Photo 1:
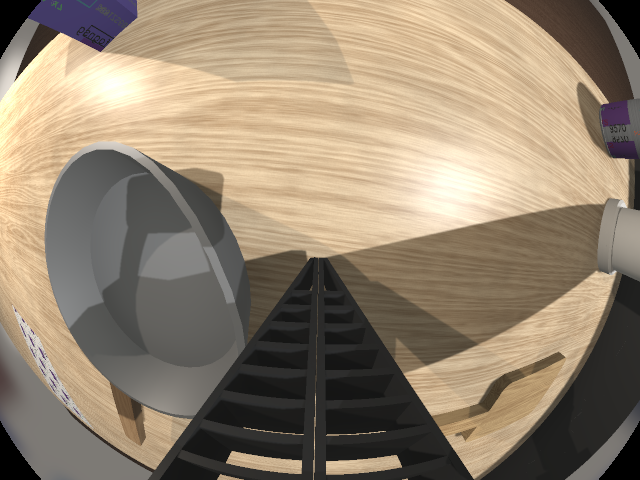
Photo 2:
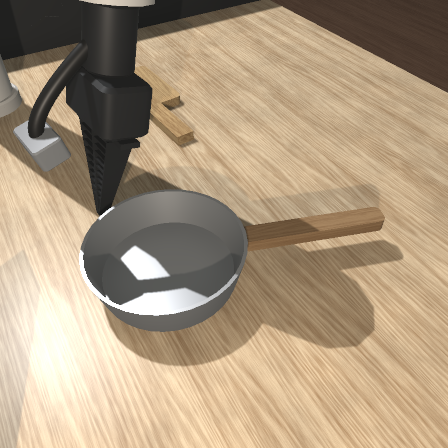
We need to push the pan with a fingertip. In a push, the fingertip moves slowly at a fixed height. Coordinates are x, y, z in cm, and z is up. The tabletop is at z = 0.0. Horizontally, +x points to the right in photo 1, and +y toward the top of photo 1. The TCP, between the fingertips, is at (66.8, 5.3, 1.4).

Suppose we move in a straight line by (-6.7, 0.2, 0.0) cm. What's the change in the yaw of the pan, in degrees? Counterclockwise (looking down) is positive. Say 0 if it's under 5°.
6

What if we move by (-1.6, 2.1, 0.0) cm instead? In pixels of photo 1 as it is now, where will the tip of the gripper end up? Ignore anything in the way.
(281, 220)

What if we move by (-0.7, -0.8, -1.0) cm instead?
(303, 277)

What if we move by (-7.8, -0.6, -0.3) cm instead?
(174, 272)

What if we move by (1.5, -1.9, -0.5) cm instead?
(349, 302)

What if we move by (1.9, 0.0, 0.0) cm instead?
(361, 268)
